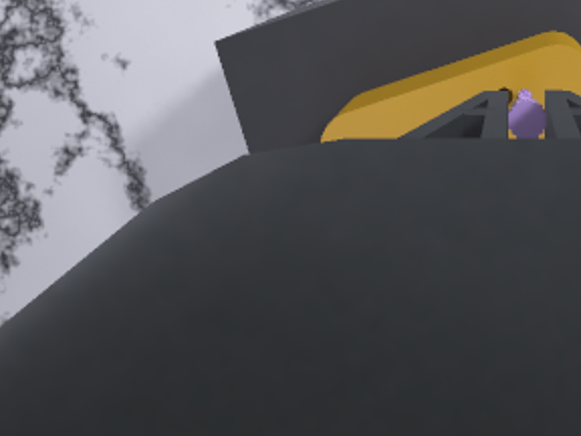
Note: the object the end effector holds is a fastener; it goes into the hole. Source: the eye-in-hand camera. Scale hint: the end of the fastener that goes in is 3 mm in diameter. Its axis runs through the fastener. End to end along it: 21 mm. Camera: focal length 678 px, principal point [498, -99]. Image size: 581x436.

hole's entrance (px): [504, 97]
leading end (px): [524, 95]
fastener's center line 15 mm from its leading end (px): [526, 112]
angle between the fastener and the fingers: 4 degrees
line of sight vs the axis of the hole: 14 degrees
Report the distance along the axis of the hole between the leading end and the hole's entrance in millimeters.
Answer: Unclear from nearly end-on: roughly 0 to 8 mm. A look from the side would help.
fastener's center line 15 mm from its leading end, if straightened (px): [526, 116]
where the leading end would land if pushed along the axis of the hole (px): [524, 94]
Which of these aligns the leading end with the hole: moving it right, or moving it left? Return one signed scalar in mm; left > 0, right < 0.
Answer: 4.3
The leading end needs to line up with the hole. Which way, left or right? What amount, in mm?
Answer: 4.3 mm left
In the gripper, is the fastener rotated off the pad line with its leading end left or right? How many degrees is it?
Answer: 0 degrees
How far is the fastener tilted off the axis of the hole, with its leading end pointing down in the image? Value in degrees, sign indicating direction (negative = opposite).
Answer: 3
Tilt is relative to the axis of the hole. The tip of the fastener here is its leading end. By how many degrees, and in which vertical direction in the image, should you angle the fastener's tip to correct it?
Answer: 3° up
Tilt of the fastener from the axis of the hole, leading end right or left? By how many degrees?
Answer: 0 degrees
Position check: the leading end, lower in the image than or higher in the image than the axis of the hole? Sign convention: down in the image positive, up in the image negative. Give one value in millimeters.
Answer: -0.6
